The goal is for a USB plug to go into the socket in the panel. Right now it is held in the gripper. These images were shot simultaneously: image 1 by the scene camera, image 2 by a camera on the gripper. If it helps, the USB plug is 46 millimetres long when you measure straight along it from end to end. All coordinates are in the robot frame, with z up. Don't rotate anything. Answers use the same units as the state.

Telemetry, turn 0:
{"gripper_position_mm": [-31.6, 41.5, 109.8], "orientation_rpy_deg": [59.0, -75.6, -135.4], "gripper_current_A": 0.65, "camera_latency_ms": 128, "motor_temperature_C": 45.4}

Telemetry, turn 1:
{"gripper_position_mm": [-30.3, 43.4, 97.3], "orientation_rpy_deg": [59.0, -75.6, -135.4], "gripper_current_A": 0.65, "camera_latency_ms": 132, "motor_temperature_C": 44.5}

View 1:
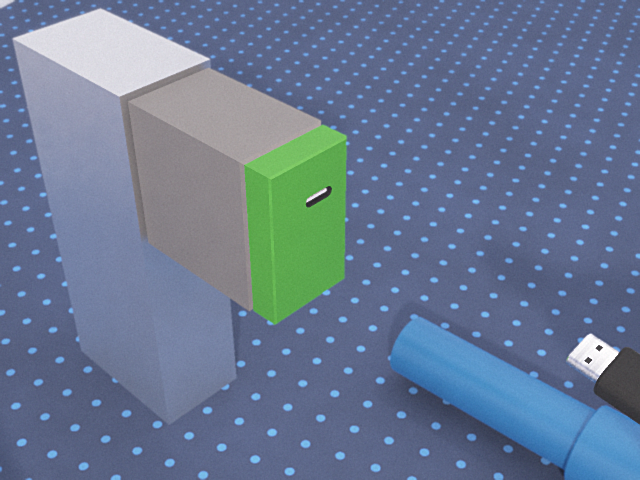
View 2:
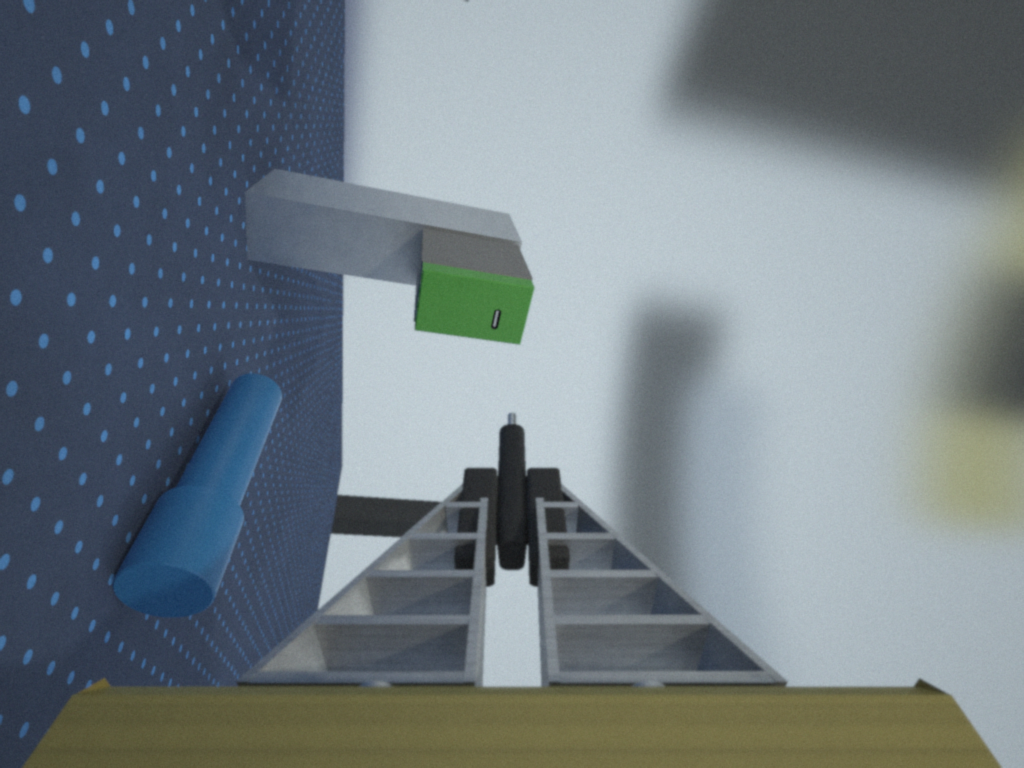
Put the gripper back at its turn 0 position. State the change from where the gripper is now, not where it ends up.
[-1.3, -1.9, 12.5]
